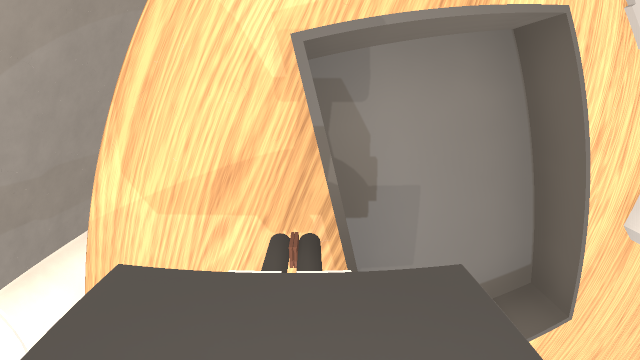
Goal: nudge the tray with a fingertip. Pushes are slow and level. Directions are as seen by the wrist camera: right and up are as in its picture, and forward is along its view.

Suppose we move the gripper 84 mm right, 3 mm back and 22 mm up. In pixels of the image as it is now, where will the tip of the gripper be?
(447, 199)

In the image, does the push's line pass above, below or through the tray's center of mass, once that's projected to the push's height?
Through it

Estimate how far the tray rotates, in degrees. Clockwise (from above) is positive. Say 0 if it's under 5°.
0

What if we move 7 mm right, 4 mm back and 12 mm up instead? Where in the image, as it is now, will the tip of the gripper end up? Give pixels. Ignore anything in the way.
(307, 219)
